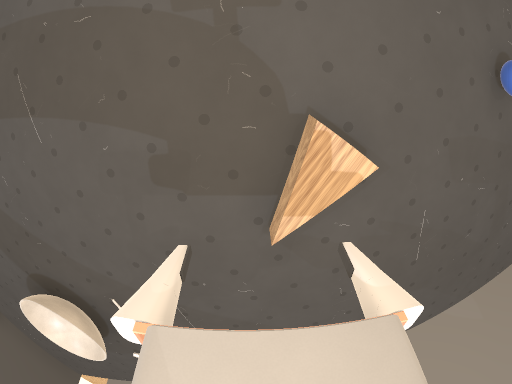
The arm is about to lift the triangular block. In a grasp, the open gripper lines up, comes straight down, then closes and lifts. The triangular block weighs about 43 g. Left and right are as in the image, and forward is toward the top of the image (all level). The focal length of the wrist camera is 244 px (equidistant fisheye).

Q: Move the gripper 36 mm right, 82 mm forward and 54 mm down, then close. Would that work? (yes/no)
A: no

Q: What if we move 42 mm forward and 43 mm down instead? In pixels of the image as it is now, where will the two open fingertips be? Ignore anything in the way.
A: (196, 162) and (329, 161)

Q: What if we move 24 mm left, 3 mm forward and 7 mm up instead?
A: (152, 251) and (306, 251)

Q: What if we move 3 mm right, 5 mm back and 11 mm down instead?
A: (200, 243) and (336, 240)

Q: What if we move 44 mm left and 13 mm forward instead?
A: (124, 230) and (272, 232)
